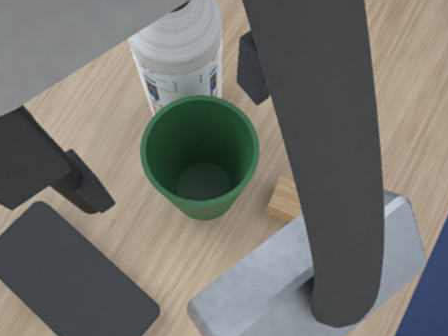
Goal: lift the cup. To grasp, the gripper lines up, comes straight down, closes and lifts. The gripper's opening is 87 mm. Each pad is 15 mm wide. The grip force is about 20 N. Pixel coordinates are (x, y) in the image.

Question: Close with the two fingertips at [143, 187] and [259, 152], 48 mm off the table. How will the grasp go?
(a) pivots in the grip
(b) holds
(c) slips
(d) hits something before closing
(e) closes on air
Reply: b
